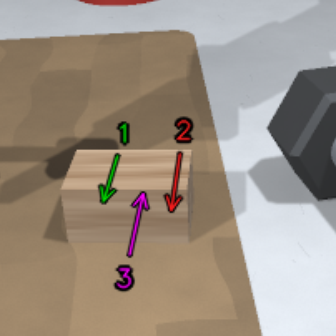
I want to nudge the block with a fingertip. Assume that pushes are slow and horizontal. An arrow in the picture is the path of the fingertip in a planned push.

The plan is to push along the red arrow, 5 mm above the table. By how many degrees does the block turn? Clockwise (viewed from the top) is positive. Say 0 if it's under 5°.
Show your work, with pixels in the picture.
The push goes from (180, 153) to (171, 210).
In the picture, it goes mostly down.
The center of mass is at (131, 195). Projected to the push's height, it's at (132, 211).
The push's line passes right of the center of mass.
Pushing down, right of the center of mass, turns it clockwise.
Answer: 44
